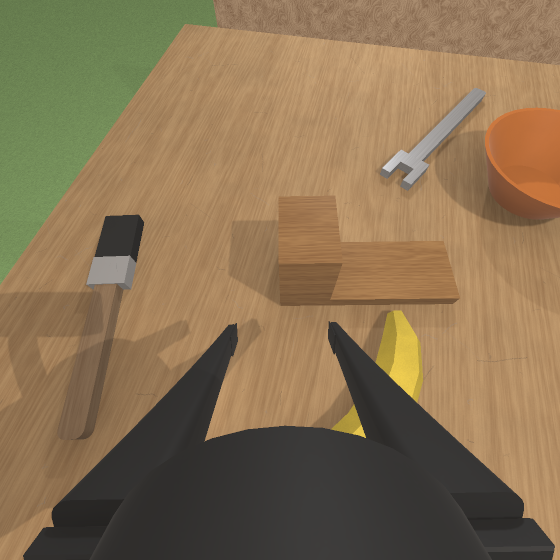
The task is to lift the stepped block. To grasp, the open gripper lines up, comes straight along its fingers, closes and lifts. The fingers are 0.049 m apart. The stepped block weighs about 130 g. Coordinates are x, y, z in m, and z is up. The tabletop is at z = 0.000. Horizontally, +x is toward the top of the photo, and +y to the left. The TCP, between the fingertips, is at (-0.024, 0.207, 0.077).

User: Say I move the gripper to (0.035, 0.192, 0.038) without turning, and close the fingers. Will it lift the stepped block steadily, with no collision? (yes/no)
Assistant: yes

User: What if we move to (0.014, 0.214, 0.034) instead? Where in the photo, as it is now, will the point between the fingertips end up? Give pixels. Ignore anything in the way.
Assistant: (273, 298)

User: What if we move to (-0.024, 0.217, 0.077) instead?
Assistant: (265, 331)

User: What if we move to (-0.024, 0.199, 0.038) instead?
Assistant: (296, 348)

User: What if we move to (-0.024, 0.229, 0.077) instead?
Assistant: (243, 331)

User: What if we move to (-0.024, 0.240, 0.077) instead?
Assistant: (221, 331)

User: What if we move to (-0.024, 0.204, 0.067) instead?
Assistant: (288, 336)

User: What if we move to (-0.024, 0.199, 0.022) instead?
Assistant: (295, 354)

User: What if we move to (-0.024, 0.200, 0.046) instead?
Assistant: (294, 345)
